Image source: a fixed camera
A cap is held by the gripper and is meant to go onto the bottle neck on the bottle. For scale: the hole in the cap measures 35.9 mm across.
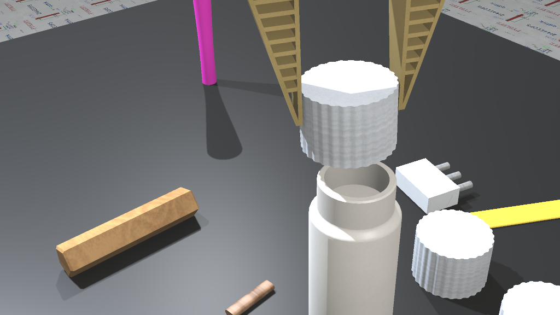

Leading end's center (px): (348, 141)
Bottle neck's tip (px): (356, 177)
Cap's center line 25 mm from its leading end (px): (347, 90)
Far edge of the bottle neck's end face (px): (357, 156)
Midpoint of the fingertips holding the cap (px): (347, 111)
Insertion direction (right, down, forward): [0.02, 0.83, 0.56]
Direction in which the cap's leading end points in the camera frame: [0.07, 0.83, 0.55]
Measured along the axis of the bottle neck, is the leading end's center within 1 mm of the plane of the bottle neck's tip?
No
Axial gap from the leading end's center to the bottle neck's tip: 11.9 mm
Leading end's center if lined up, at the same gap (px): (357, 154)
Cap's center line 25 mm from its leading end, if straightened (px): (350, 91)
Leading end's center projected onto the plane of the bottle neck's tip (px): (347, 164)
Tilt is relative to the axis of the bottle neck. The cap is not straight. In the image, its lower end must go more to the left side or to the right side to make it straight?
left
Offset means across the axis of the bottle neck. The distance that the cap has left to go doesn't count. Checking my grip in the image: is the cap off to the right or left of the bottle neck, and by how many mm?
Left, 4.2 mm
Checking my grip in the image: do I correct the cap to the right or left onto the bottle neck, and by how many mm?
Right, 4.2 mm
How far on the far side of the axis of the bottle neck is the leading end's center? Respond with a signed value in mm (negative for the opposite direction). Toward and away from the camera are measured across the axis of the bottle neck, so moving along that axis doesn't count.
10.0
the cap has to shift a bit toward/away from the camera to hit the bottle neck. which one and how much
toward, 10.0 mm
